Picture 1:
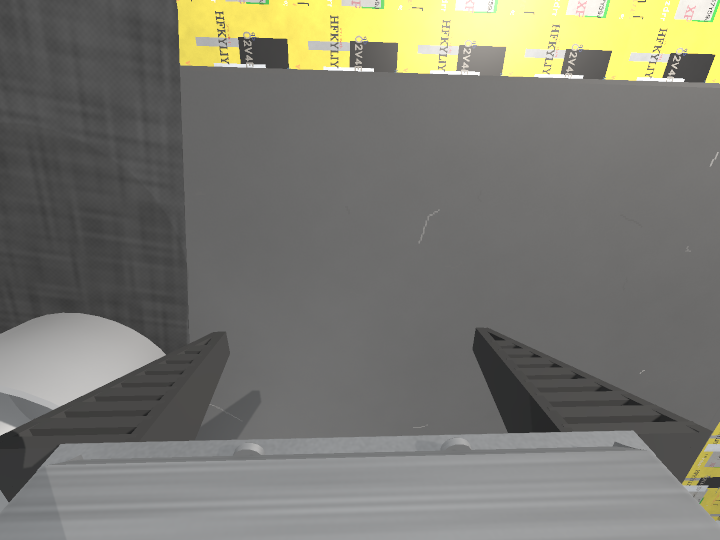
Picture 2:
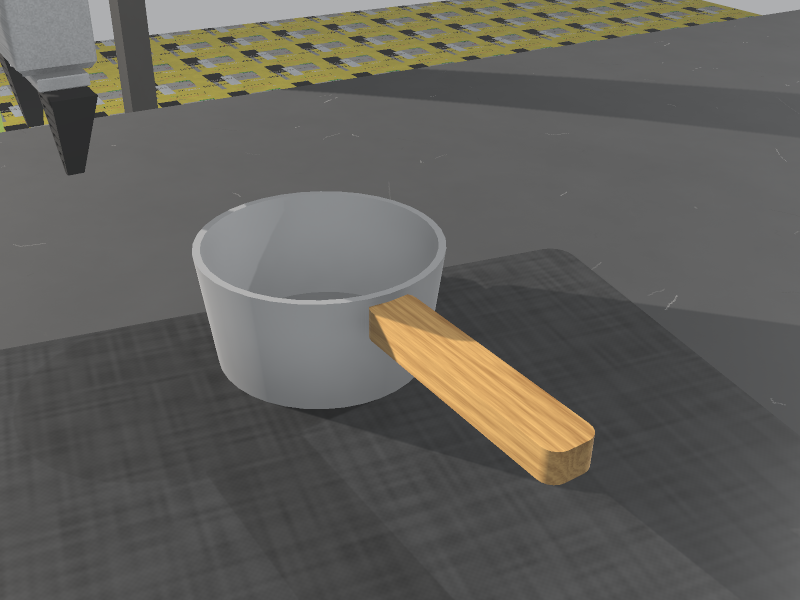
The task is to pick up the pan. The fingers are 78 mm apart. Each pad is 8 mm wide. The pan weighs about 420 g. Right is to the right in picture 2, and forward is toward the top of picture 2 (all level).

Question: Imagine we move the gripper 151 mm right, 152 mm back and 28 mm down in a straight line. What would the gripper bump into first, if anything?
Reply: The pan
